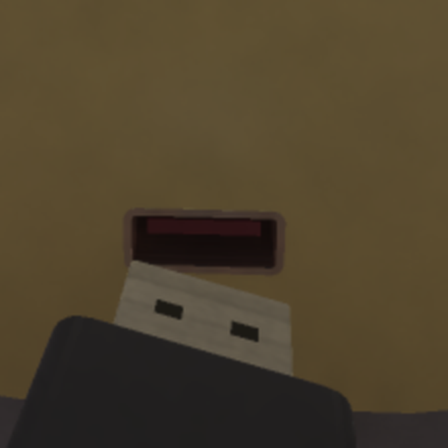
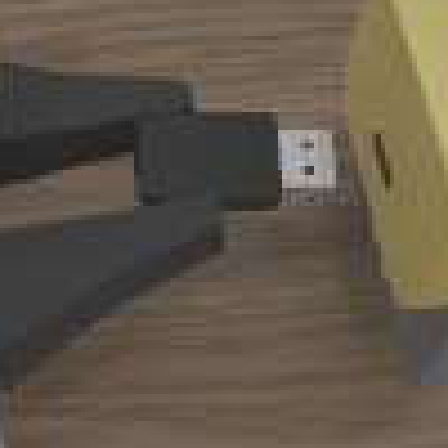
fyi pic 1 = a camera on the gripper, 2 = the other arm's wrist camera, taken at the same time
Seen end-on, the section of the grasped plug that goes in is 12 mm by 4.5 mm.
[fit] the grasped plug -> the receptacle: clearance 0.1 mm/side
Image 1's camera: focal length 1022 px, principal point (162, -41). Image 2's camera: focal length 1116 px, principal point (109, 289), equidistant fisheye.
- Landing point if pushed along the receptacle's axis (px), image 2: (384, 155)
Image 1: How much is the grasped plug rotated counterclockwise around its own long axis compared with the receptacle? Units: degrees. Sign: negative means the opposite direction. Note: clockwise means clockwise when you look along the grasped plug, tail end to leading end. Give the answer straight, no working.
-13.7
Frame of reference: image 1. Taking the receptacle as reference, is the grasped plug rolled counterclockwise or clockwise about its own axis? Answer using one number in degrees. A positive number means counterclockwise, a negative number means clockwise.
-13.7
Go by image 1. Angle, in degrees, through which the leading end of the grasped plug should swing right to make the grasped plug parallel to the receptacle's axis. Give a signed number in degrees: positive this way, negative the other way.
-3.2
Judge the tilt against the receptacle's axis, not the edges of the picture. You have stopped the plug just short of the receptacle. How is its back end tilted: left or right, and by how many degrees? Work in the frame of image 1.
Left, 3.2°
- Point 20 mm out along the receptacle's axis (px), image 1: (201, 407)
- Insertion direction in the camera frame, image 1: [0.05, -0.28, 0.96]
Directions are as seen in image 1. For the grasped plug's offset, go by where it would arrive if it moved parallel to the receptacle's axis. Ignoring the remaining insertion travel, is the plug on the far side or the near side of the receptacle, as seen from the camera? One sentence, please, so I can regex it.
It is on the near side.
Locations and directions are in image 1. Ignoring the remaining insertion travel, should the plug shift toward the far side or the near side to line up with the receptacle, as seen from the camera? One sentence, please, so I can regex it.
It should shift toward the far side.
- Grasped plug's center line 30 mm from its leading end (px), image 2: (186, 161)
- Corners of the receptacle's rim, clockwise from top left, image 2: (377, 128), (392, 179), (387, 190), (373, 140)
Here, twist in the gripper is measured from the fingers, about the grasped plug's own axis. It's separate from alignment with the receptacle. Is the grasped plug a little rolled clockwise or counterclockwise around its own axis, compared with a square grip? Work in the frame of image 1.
Clockwise
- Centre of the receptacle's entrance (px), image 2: (382, 159)
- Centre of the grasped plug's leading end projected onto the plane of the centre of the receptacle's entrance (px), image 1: (204, 225)
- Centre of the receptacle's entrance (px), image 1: (203, 241)
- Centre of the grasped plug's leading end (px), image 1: (203, 307)
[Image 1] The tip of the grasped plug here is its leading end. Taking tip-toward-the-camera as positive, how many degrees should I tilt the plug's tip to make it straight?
6.7 degrees
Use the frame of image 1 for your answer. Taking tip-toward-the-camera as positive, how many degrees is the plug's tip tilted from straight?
-6.7 degrees
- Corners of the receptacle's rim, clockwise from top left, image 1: (131, 214), (277, 218), (275, 268), (131, 264)
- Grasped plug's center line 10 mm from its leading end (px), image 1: (193, 386)
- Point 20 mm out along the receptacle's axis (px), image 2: (289, 169)
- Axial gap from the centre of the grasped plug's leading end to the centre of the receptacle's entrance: 1.13 cm
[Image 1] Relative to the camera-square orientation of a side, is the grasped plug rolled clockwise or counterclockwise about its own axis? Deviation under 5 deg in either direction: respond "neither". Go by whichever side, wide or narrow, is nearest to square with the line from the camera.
Clockwise
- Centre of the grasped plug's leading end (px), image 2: (331, 161)
